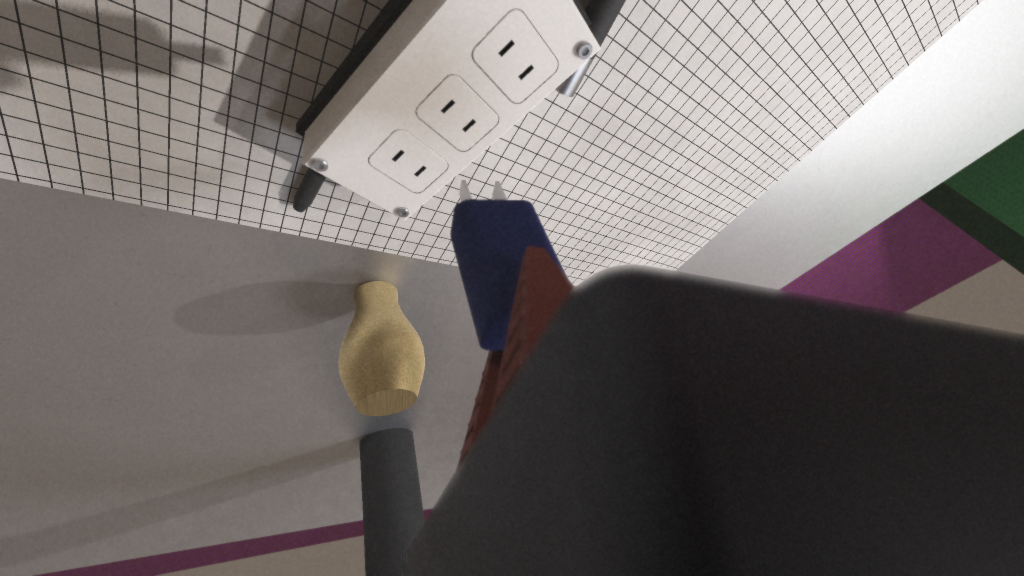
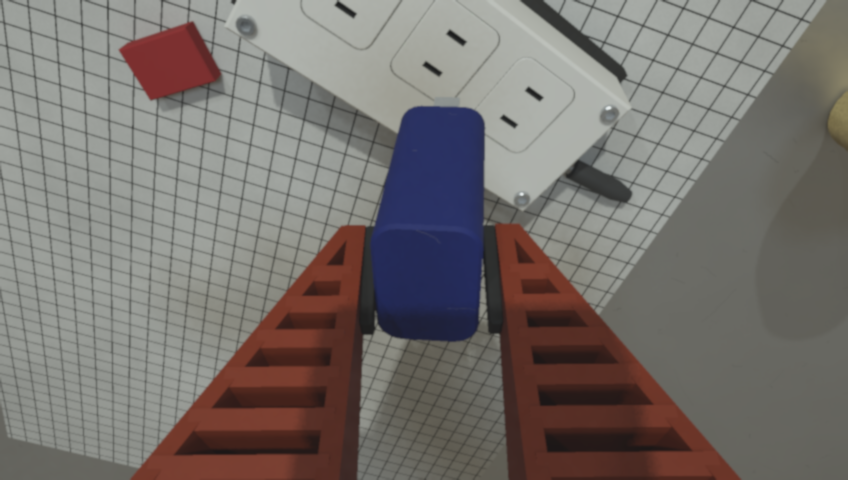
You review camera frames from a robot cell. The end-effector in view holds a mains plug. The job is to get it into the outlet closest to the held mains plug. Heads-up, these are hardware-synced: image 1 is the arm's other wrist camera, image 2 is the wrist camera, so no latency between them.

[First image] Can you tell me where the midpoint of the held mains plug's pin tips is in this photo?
(479, 187)

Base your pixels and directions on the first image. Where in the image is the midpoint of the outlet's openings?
(458, 116)

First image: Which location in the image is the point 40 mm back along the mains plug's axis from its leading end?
(508, 266)

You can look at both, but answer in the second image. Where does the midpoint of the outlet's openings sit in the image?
(444, 53)

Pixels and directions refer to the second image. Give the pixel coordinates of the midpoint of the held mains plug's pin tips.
(447, 122)

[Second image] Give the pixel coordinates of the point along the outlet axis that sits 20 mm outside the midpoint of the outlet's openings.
(445, 82)

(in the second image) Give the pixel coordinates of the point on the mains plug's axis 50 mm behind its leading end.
(432, 241)

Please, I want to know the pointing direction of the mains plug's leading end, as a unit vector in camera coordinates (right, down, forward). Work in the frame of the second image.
[0.08, -0.62, 0.78]

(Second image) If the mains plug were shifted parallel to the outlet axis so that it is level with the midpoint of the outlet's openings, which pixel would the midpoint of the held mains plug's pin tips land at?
(445, 50)

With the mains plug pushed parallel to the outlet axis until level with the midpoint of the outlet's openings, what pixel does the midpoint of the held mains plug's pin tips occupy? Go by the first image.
(461, 117)

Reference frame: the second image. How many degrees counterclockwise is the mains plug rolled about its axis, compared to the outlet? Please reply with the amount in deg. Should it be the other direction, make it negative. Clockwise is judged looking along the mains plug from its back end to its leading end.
+36

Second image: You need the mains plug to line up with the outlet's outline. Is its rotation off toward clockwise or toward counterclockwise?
It's off toward counterclockwise.

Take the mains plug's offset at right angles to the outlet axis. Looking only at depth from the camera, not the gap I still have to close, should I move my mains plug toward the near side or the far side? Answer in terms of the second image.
Toward the far side.

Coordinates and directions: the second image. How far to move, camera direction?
1.2 mm away from the camera.

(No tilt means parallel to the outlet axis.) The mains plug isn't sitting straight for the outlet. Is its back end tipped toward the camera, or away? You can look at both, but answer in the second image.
Toward

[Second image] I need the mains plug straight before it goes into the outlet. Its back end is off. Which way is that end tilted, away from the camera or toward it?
Toward the camera.

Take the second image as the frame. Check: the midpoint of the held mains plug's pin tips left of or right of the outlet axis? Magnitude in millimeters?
right, 0.3 mm

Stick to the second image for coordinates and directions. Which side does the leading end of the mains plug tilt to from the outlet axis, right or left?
right

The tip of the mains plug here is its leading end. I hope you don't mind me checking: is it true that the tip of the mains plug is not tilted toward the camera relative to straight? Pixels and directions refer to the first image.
Yes

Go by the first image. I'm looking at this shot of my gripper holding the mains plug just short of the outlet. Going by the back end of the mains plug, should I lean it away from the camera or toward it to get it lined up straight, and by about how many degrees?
Away from the camera, 3°

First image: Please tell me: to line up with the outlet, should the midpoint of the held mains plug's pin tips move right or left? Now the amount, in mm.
left, 1.0 mm

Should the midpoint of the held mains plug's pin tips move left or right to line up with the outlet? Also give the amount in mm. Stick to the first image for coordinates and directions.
left, 1.0 mm
